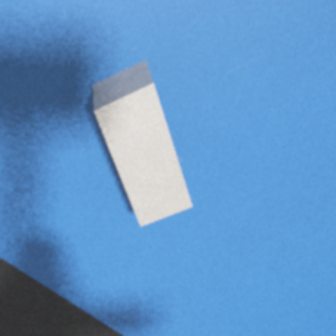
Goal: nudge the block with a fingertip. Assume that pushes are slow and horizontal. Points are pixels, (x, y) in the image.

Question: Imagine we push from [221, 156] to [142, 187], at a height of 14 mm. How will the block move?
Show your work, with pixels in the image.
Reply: In the image, it goes mostly left.
The center of mass is at [143, 146].
The push's line passes below the center of mass.
Pushing left, below the center of mass, turns it clockwise.
Answer: It slides, and turns clockwise by about 45° (seen from above).
